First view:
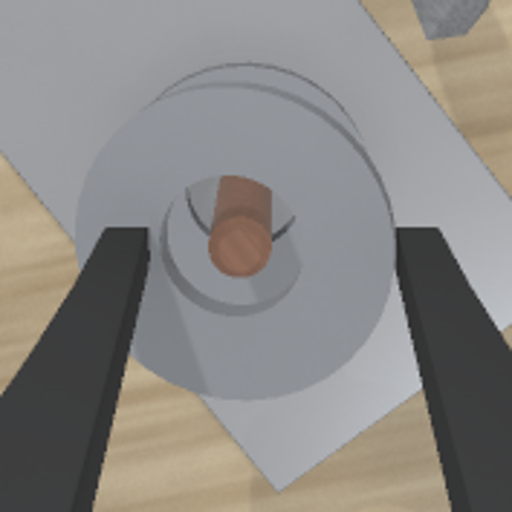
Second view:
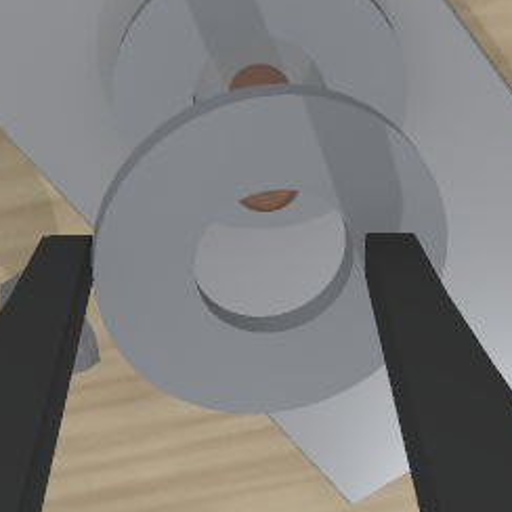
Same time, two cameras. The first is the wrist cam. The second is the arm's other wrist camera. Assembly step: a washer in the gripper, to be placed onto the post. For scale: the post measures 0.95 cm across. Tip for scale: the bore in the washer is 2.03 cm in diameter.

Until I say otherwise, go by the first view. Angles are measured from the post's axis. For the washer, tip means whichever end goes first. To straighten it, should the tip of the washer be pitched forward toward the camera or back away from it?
The tip should be pitched back away from the camera.
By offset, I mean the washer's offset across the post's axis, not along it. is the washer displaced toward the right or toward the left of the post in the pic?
toward the left
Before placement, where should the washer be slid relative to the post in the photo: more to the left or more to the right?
It should be slid more to the right.
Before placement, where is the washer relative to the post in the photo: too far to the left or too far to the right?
It's too far to the left.
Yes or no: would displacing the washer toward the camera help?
No
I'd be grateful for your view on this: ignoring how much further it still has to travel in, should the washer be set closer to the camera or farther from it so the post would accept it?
farther
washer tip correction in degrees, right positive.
-9
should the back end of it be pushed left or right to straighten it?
right
